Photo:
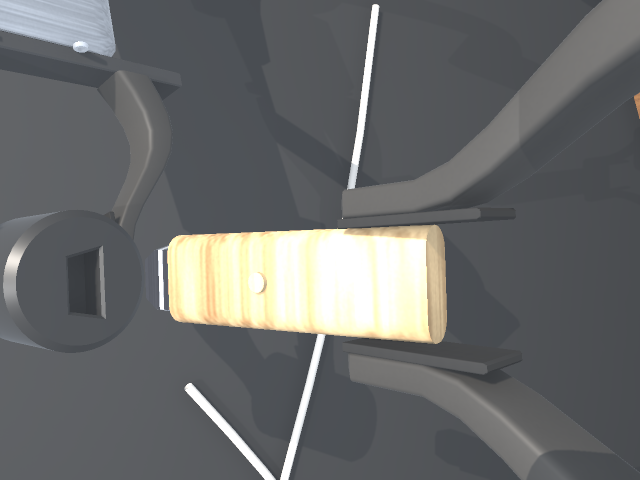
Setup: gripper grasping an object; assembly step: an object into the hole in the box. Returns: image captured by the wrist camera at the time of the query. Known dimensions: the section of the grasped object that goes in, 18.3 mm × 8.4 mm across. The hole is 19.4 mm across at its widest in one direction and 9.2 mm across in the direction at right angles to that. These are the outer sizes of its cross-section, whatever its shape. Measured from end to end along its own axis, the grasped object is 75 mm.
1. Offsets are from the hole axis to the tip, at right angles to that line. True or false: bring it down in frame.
True

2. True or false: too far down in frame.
False

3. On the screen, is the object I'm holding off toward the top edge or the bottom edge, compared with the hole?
top

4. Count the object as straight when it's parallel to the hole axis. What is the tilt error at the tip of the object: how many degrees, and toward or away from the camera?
7° toward the camera

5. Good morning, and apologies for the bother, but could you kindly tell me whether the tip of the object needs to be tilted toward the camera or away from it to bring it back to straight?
Away

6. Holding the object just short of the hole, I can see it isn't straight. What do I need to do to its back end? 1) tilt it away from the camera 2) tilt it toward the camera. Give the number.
2

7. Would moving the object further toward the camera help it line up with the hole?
Yes
